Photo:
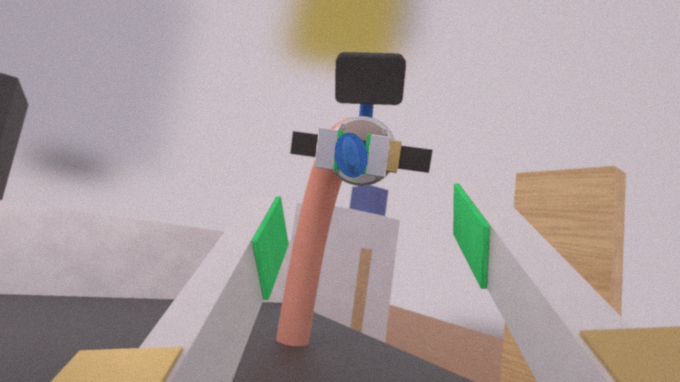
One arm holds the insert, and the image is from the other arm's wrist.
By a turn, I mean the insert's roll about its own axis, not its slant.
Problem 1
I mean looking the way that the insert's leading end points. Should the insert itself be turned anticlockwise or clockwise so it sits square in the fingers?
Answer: anticlockwise
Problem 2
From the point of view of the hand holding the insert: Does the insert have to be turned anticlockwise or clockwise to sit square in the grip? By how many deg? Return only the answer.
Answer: anticlockwise, 19°
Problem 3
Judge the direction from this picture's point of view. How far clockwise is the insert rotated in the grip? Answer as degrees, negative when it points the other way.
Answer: -19
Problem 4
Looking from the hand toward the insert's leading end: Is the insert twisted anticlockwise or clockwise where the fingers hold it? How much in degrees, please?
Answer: clockwise, 19°
